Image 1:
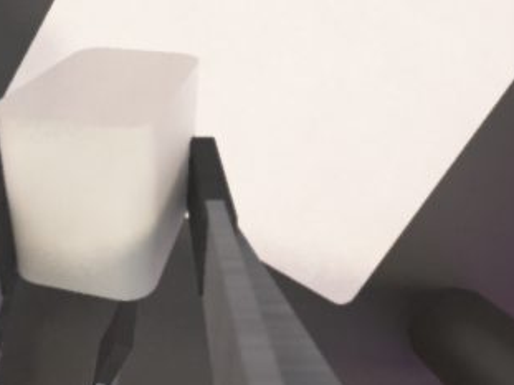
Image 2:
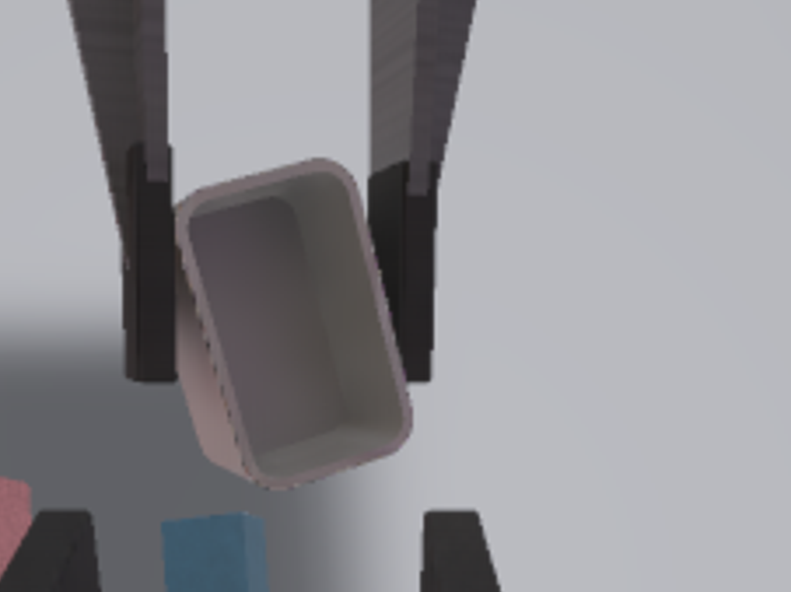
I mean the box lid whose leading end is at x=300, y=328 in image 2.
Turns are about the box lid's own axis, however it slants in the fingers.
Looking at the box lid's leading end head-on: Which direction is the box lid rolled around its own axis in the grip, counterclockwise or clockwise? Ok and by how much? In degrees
Counterclockwise, 16 degrees
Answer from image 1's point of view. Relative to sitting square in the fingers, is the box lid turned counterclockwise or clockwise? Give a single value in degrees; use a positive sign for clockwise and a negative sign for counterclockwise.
16
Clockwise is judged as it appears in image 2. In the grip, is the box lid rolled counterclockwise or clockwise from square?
Counterclockwise
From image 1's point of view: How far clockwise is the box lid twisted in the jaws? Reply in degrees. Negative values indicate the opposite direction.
16
